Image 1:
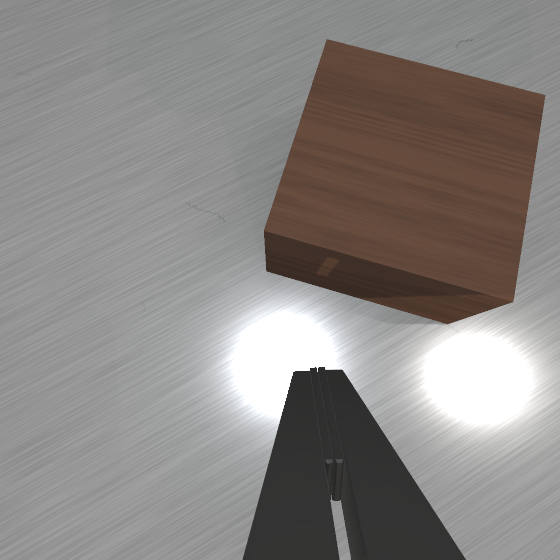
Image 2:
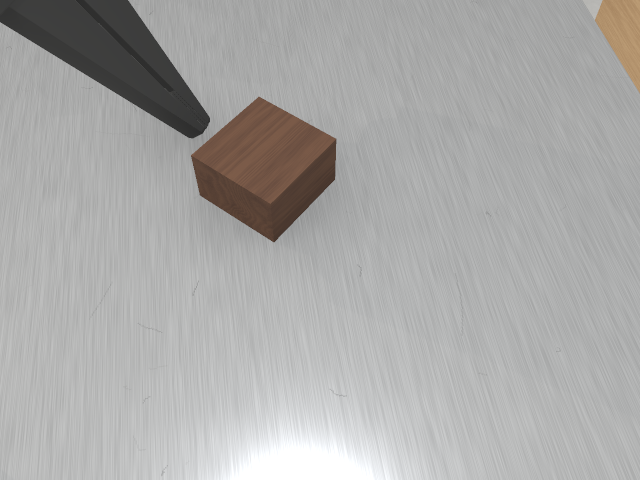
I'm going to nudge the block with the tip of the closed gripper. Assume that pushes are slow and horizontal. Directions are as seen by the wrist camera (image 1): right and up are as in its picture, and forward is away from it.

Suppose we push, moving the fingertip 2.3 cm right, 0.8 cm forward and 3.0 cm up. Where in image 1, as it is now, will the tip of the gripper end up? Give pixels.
(404, 255)

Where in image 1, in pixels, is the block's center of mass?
(391, 192)

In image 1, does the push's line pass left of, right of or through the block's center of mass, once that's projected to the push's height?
Right of it

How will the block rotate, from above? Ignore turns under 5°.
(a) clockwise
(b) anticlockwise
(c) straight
b
